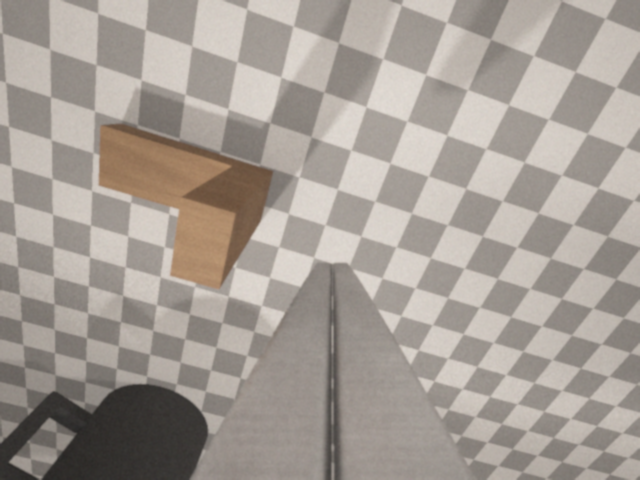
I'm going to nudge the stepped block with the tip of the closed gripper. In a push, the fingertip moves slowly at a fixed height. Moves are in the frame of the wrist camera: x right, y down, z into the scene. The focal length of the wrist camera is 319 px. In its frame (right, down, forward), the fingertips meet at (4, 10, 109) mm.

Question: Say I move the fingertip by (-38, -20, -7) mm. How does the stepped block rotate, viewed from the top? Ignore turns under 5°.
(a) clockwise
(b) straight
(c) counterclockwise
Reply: c

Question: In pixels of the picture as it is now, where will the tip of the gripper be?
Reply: (214, 209)

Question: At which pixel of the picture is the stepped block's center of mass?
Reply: (203, 193)
